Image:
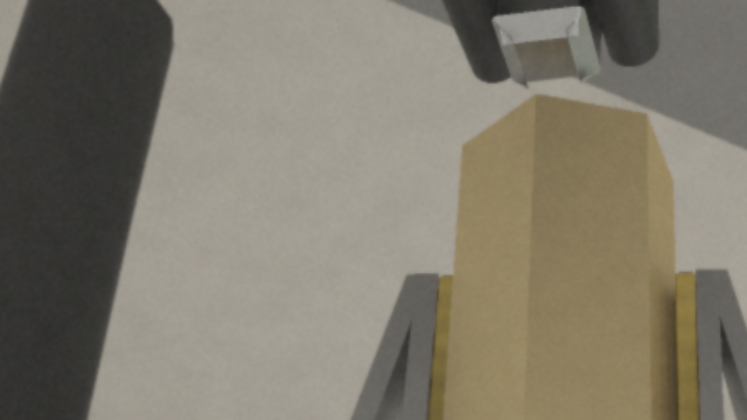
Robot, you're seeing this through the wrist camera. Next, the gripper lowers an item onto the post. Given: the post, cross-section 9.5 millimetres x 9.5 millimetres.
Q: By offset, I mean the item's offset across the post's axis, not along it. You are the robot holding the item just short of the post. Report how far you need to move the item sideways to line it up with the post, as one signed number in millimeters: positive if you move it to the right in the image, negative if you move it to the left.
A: -2.8 mm
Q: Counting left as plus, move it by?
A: 2.8 mm
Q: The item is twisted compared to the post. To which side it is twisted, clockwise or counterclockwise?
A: Counterclockwise
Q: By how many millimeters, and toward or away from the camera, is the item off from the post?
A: 2.4 mm away from the camera.
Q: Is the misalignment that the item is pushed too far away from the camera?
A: Yes
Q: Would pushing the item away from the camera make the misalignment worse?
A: Yes
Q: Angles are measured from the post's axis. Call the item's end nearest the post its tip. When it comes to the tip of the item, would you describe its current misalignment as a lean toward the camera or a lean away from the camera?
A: Toward
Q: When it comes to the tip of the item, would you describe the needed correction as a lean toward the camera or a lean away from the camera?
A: Away
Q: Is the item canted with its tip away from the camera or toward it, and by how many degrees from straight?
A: Tip toward the camera, 3.0°
